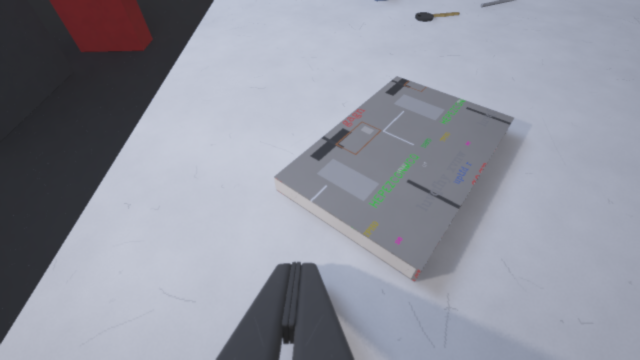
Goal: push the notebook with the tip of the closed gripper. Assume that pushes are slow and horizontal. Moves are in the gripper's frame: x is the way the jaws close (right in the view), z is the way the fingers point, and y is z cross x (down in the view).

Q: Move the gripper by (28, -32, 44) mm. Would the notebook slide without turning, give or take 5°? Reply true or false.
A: false
